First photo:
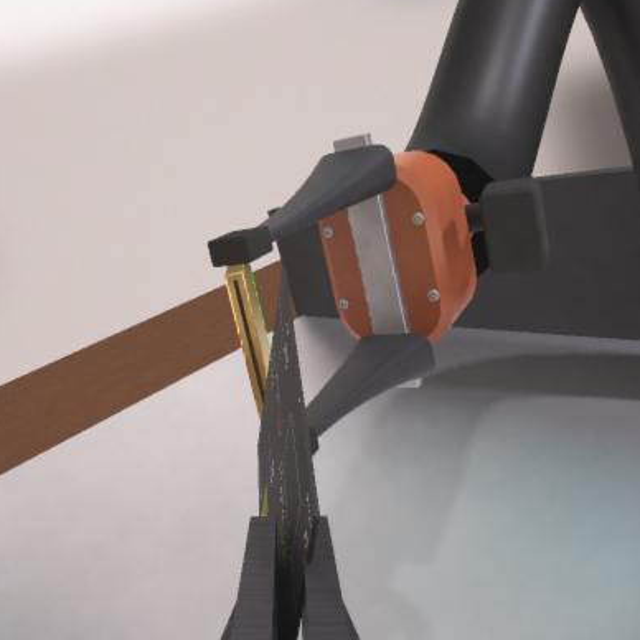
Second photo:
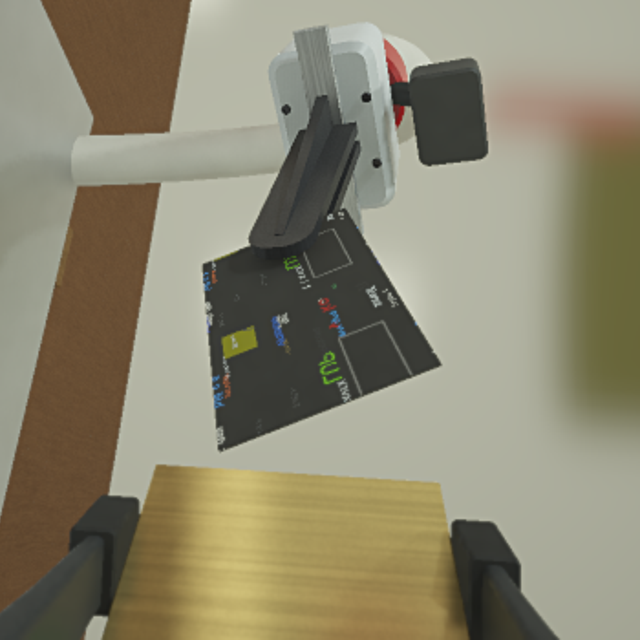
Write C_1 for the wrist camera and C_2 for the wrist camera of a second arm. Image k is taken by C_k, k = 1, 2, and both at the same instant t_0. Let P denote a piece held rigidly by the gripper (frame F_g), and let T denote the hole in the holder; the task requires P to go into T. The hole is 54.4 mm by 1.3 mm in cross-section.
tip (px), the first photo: x=270, y=360
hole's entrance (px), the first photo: x=257, y=371
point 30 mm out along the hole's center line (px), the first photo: x=255, y=411
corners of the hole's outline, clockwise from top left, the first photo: x=233, y=284, x=238, y=283, x=279, y=455, x=275, y=456
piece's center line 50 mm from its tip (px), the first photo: x=279, y=492
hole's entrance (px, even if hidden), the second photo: x=295, y=480
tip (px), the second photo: x=330, y=408
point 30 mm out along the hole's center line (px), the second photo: x=301, y=381
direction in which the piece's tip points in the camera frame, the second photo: [0.15, 0.40, -0.91]
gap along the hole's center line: 15.5 mm
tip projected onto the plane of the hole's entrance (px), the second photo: x=330, y=463
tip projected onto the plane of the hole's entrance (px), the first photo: x=270, y=344
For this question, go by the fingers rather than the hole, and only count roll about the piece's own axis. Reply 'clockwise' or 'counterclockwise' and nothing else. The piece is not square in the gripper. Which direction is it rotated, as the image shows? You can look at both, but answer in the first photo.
clockwise
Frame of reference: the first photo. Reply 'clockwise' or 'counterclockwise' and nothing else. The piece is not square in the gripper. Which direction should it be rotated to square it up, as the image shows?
counterclockwise
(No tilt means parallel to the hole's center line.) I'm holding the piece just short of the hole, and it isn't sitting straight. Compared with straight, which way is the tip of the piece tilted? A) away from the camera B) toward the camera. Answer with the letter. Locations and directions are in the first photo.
B
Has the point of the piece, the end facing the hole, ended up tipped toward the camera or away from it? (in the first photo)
Toward the camera
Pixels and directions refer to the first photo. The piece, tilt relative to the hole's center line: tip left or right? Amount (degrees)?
left, 2°
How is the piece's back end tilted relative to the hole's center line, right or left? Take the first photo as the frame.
right
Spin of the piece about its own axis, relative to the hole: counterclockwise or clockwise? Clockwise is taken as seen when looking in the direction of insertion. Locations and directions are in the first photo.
clockwise
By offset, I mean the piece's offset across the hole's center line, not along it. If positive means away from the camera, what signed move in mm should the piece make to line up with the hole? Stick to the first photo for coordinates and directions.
+8.1 mm
